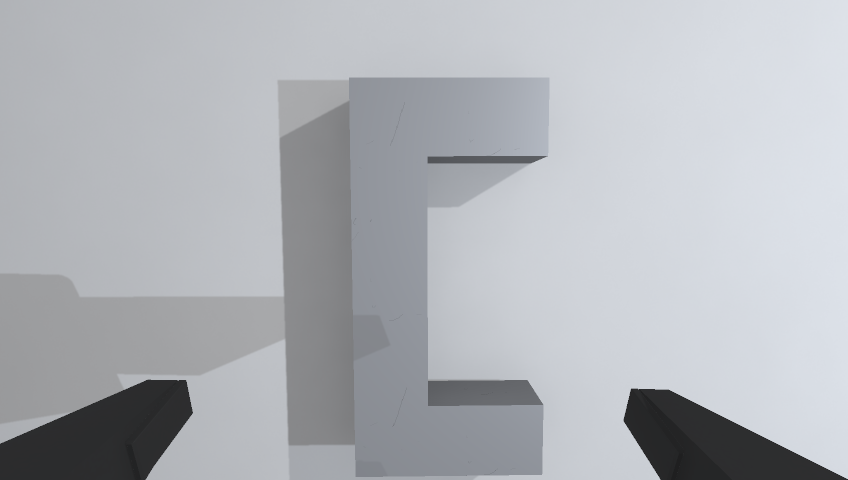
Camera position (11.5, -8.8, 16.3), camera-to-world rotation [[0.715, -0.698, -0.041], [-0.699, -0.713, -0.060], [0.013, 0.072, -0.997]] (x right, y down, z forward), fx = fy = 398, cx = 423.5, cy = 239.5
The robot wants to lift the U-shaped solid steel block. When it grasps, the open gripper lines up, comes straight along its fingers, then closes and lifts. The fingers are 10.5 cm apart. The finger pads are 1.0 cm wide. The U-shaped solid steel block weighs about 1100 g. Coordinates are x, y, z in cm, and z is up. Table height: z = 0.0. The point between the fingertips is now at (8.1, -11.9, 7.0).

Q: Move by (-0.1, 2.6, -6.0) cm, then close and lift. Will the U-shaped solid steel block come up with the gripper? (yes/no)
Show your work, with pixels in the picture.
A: Open fingertips: (228, 279) and (499, 285)
Their height above the table: 1.0 cm
Way in: clear.
The fingers overlap it by 1.3 cm from their tips.
Width at the pads: 2.7 cm
Once gripped, the pads press on it head-on.
Weight: about 1100 g
Center of mass: (425, 278)
The pads can hold that.
Answer: yes
